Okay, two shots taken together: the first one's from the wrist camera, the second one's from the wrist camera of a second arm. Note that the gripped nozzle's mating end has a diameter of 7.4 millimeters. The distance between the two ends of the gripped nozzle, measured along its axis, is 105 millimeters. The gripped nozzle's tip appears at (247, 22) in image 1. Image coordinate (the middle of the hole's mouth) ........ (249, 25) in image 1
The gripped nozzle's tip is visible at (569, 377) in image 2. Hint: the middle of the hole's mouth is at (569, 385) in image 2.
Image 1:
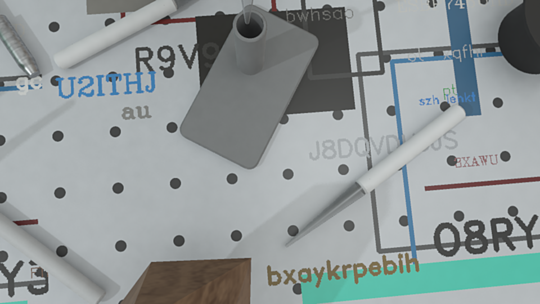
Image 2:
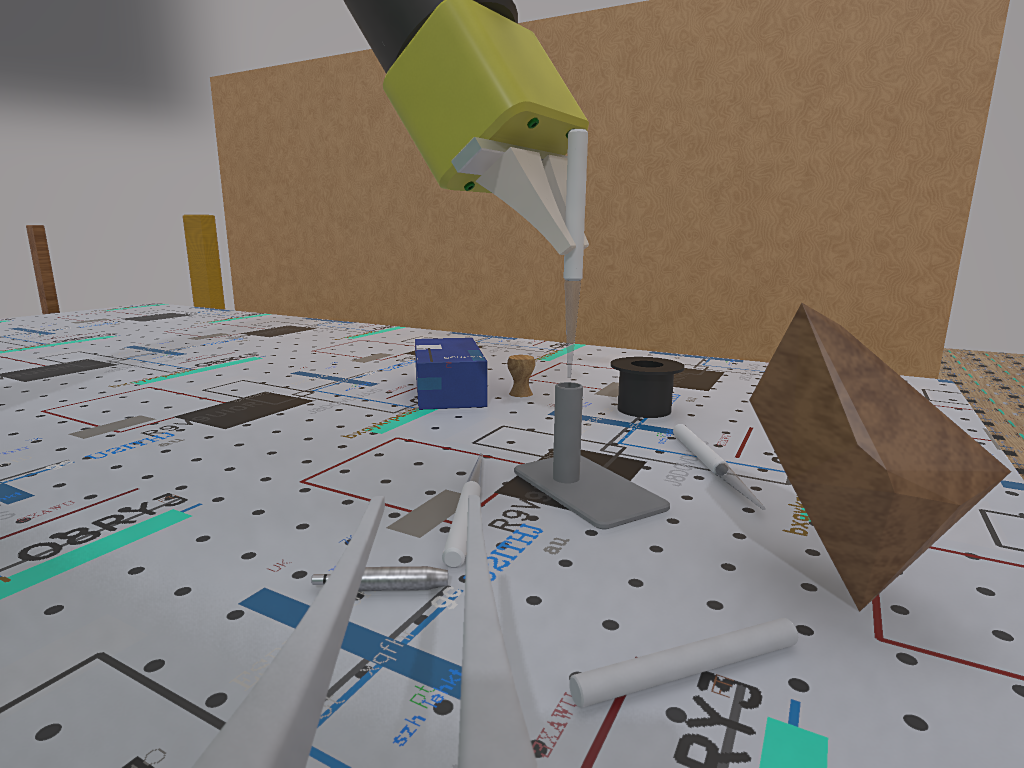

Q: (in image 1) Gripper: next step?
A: It's lined up and straight, so push it straight in.
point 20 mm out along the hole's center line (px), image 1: (249, 1)
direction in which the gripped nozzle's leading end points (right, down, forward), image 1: [-0.05, 0.11, 0.99]
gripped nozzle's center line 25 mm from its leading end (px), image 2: (571, 322)
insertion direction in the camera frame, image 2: [0.00, 0.97, 0.25]
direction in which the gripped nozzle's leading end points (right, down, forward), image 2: [-0.01, 0.97, 0.24]
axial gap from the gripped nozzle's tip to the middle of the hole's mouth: 4 mm
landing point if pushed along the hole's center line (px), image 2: (569, 385)
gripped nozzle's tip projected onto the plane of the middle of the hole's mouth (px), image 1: (247, 26)
